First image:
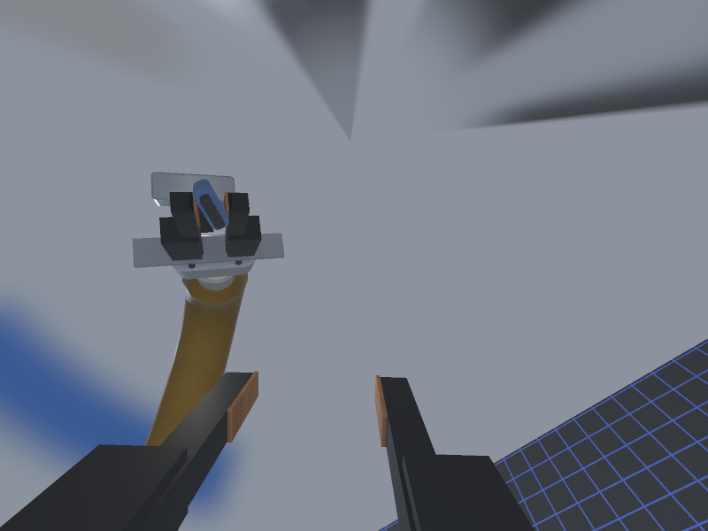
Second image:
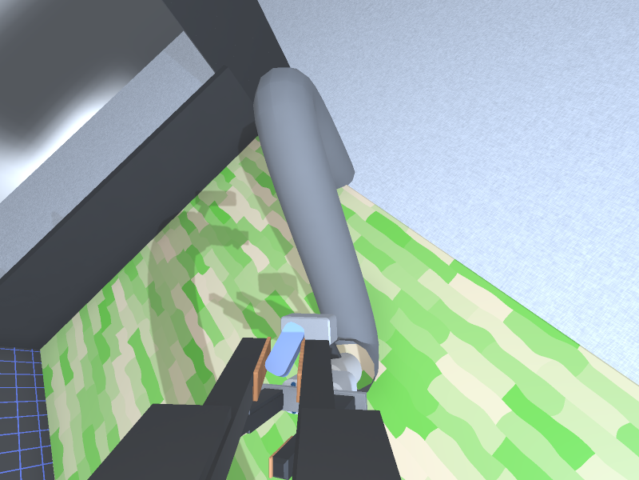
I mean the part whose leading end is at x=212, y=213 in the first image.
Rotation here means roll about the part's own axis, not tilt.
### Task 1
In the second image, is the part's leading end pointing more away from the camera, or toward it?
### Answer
away
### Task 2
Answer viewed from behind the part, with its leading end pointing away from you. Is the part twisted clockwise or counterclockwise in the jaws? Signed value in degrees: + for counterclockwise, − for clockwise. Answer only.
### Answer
-25
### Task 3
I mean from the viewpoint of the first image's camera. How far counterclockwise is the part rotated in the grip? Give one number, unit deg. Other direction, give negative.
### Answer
25
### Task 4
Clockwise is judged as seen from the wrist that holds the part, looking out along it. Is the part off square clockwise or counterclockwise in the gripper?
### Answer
clockwise
